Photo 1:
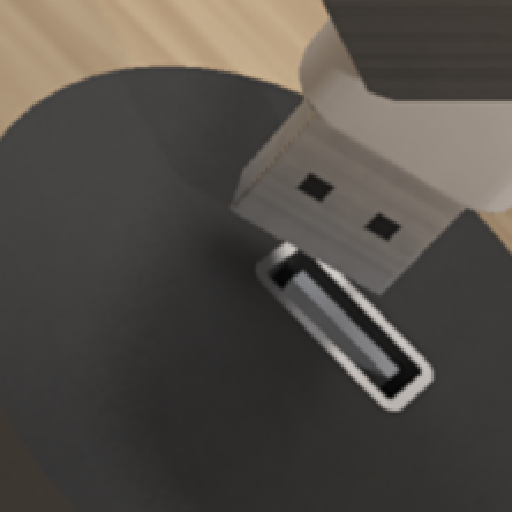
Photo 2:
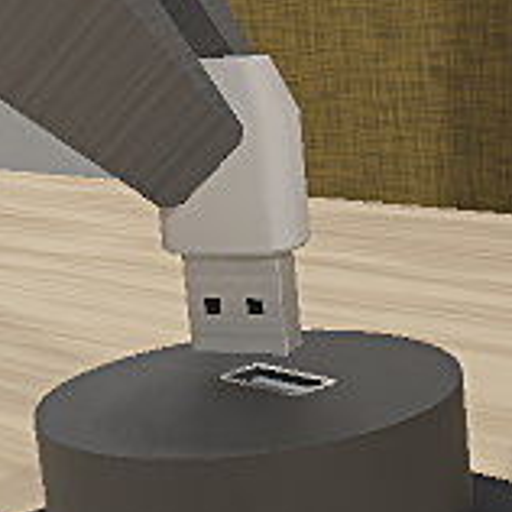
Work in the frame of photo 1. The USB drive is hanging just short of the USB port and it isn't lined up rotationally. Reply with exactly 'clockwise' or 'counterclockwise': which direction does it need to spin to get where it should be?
clockwise
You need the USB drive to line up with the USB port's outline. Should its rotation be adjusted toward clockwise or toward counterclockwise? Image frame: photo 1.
It should be adjusted toward clockwise.
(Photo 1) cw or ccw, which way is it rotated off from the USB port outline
ccw
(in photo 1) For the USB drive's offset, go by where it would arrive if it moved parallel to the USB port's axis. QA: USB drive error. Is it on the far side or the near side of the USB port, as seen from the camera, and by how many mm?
Far side, 2 mm
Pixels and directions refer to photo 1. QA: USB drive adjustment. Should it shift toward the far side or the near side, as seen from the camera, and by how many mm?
Near side, 2 mm
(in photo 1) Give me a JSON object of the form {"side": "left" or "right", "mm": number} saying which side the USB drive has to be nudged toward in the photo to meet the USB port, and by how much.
{"side": "right", "mm": 6}
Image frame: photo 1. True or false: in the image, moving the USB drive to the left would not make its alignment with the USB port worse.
False
